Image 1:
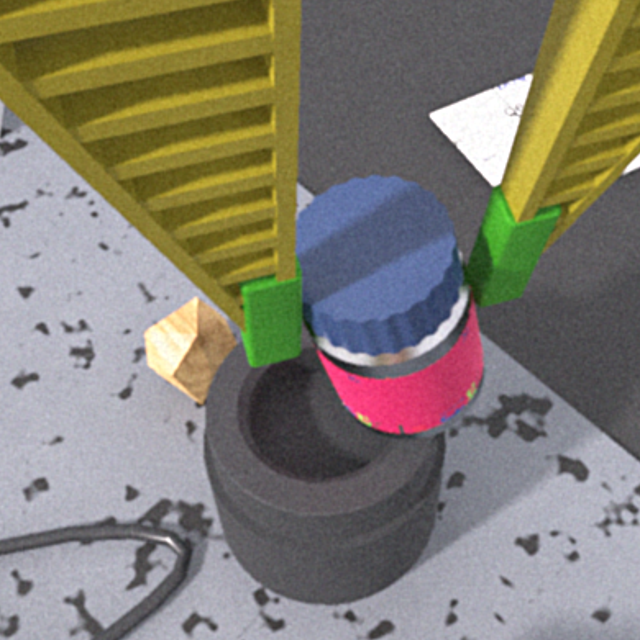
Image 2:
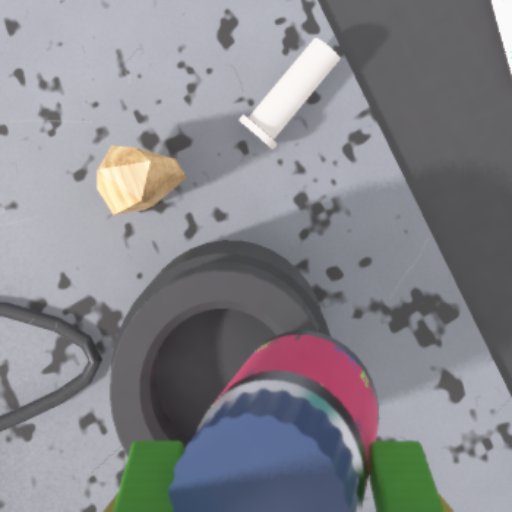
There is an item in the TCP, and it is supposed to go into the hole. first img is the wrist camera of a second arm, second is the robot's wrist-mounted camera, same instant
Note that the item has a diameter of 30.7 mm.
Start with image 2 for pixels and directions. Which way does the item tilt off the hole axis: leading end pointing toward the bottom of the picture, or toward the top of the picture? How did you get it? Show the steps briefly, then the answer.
Leading end at [307, 403]
30 mm back along its center line: [281, 462]
If it were straight, that would be at [317, 454]
The difference has a component of 8.8 px toward the bottom of the picture
At about 6.16 px/mm, that's 8.8 / 6.16 = 1.4 mm
Its back end leans asin(1.4 / 30) = 3° that way, so its leading end points toward the top of the picture
Answer: up
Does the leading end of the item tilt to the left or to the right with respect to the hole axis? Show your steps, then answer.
Leading end at [307, 403]
30 mm back along its center line: [281, 462]
If it were straight, that would be at [317, 454]
The difference has a component of 35.8 px to the left
At about 5.61 px/mm, that's 35.8 / 5.61 = 6.4 mm
Its back end leans asin(6.4 / 30) = 12° that way, so its leading end points to the right
Answer: right
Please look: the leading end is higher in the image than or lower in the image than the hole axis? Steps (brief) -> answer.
Leading end at [307, 403], hole at [221, 387]
Gap along the axis ≈ 5.4 mm
Pushed straight in, it lands at [306, 396]
Its miss has a component of 9.1 px toward the bottom of the picture
Scale that way ≈ 4.89 px/mm
Offset = 9.1 / 4.89 = 1.9 mm
Answer: lower
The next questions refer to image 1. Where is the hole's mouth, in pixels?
[322, 403]
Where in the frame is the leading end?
[411, 373]
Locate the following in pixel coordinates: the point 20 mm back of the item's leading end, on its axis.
[396, 328]
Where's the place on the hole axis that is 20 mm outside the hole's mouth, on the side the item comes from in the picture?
[319, 350]
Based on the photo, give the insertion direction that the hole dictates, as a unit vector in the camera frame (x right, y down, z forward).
[0.00, 0.64, 0.77]
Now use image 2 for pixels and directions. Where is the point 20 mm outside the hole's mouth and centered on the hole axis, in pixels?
[215, 415]
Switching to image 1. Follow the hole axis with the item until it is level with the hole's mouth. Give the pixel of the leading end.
[410, 387]
